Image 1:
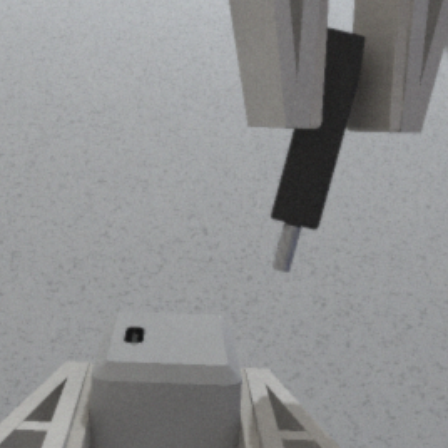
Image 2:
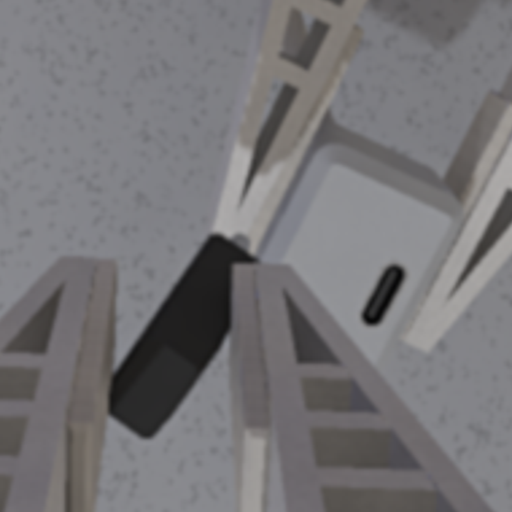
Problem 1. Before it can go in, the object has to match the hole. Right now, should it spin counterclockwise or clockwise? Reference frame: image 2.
counterclockwise
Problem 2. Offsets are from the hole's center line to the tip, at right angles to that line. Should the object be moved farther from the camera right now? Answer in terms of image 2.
Yes
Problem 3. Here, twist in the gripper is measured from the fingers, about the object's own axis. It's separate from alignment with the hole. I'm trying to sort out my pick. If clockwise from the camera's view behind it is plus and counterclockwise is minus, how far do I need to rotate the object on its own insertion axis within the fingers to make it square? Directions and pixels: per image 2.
-30°
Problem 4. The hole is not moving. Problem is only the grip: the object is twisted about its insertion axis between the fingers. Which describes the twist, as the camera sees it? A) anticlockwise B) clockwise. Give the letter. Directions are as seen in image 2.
B
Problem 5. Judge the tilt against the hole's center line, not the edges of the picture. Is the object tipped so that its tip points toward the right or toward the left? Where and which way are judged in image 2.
Its tip points toward the right.
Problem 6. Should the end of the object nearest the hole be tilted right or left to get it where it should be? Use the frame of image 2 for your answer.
left
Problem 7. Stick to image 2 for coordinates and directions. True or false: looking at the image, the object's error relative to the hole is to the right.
False
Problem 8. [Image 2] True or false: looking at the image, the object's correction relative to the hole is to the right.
True
